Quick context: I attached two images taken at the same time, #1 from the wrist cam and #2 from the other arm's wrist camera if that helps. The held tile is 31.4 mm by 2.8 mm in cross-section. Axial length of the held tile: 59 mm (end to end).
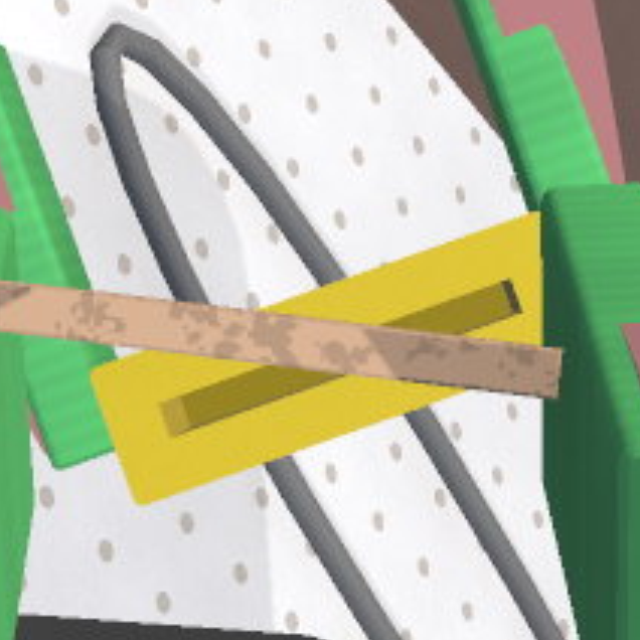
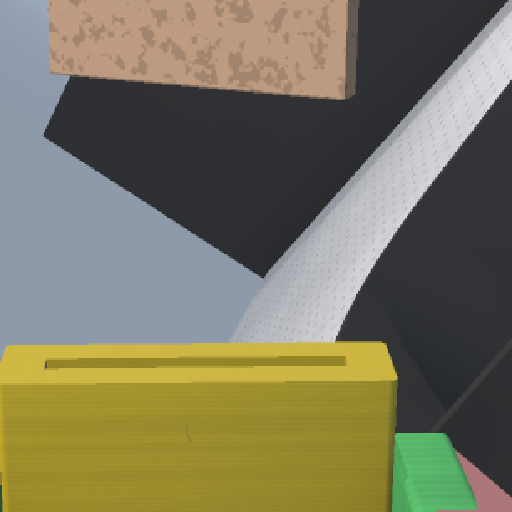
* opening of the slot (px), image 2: (196, 362)
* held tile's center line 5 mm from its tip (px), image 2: (197, 31)
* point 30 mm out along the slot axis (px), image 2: (193, 71)
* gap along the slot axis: 29.1 mm

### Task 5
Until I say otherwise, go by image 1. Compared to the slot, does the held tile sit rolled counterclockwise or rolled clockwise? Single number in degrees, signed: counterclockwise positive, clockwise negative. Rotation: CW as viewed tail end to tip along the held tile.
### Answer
-27

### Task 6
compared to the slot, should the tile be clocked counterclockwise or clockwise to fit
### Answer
counterclockwise
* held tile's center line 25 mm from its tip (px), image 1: (299, 337)
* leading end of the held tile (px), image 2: (198, 84)
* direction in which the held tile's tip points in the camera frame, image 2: [-0.01, 0.91, 0.41]

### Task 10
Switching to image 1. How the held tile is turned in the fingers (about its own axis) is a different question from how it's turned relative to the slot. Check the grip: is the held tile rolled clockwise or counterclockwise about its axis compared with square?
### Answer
clockwise
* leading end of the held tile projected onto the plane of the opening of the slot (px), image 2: (201, 370)

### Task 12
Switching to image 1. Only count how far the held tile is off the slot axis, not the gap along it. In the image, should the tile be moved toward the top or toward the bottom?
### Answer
Bottom
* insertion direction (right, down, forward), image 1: [0.00, 0.00, 1.00]
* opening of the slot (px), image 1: (340, 358)
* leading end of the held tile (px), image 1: (314, 336)
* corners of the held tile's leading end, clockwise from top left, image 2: (50, 74), (64, 69), (355, 96), (344, 101)
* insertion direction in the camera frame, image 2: [0.00, 0.92, 0.40]
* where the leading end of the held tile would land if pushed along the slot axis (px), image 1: (325, 333)
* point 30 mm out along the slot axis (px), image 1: (330, 365)

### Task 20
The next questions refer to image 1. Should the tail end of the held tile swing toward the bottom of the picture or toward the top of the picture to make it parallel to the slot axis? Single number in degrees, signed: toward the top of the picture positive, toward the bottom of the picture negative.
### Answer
0
